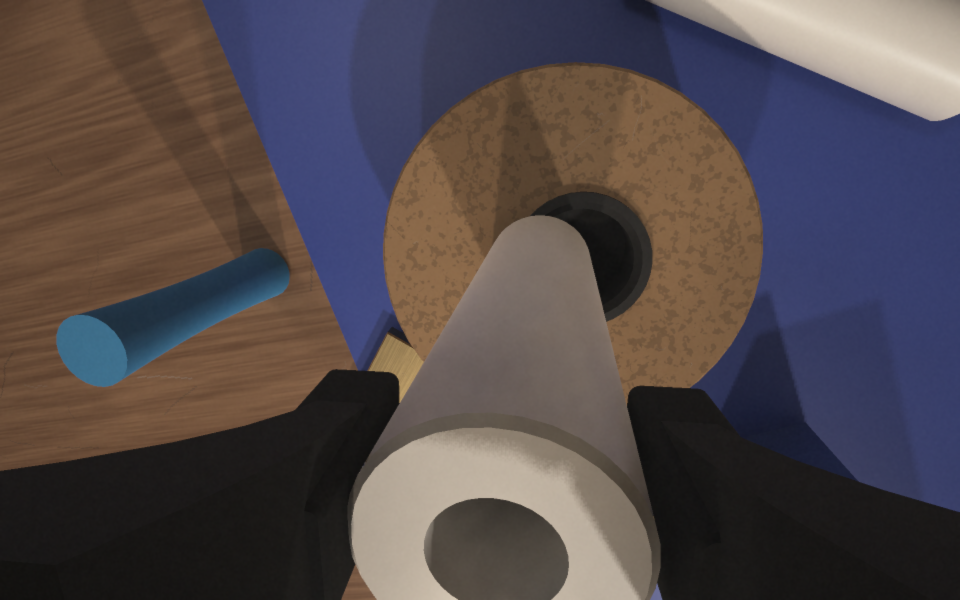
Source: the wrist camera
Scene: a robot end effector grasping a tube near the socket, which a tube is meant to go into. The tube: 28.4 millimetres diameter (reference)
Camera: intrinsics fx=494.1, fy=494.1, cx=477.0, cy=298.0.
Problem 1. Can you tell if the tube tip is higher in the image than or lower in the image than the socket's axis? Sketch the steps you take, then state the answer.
Leading end at (539, 265), socket at (580, 262)
Gap along the axis ≈ 1.5 mm
Pushed straight in, it lands at (539, 264)
Its miss has a component of 3.8 px toward the bottom of the picture
Scale that way ≈ 3.45 px/mm
Offset = 3.8 / 3.45 = 1.1 mm
Answer: Lower

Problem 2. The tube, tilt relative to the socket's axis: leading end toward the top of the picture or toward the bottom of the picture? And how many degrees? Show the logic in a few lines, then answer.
Leading end at (539, 265)
50 mm back along its center line: (528, 333)
If it were straight, that would be at (531, 329)
The difference has a component of 4.7 px toward the bottom of the picture
At about 5.0 px/mm, that's 4.7 / 5.0 = 0.9 mm
Its back end leans asin(0.9 / 50) = 1° that way, so its leading end points toward the top of the picture
Answer: 1° up

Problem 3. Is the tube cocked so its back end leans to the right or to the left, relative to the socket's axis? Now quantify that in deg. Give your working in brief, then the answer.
Leading end at (539, 265)
50 mm back along its center line: (528, 333)
If it were straight, that would be at (531, 329)
The difference has a component of 2.2 px to the left
At about 5.39 px/mm, that's 2.2 / 5.39 = 0.4 mm
Its back end leans asin(0.4 / 50) = 0° that way
Answer: 0°
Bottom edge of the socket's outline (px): (577, 311)
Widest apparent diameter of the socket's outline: 107 px
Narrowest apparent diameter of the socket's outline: 101 px
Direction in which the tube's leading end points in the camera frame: [0.16, -0.32, 0.94]
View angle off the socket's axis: 14°
